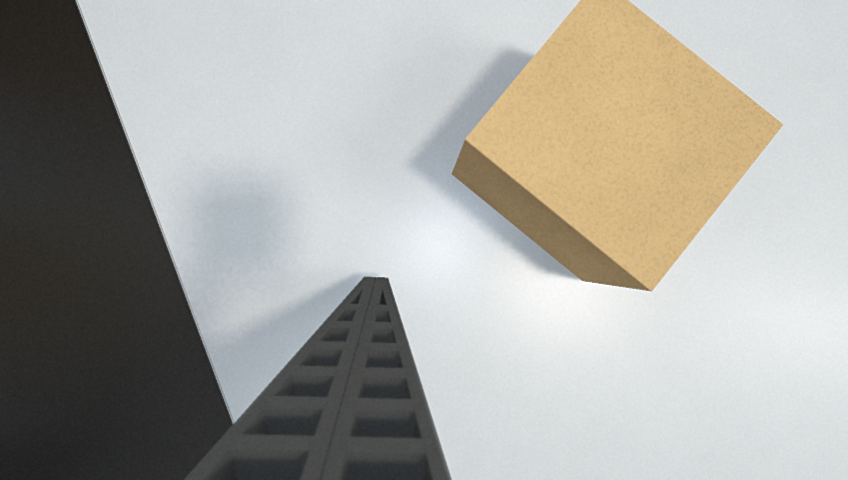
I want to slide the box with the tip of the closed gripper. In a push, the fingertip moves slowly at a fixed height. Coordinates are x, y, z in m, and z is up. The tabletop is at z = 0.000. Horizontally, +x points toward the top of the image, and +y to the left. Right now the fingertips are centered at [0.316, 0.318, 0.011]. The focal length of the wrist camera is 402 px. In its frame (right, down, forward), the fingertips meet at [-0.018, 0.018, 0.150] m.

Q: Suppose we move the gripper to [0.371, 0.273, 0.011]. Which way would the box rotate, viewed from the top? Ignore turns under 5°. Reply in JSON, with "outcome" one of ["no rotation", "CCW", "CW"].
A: {"outcome": "CW"}
